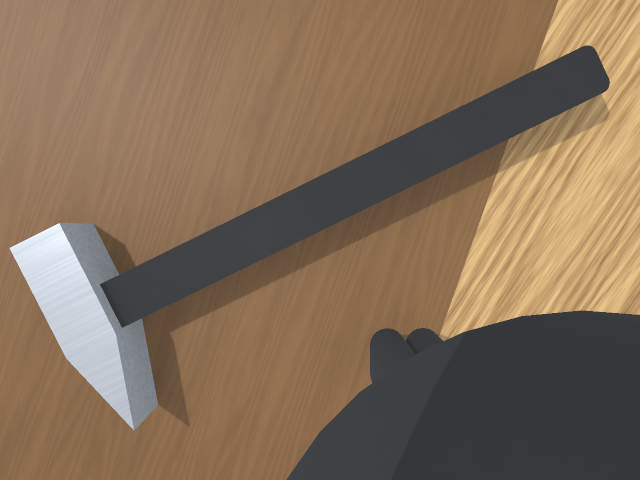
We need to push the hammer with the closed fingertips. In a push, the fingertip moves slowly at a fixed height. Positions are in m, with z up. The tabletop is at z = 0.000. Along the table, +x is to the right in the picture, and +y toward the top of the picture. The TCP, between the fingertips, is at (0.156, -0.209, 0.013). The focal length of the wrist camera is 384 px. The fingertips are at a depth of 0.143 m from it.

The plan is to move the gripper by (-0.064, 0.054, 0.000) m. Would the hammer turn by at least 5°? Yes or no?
Yes
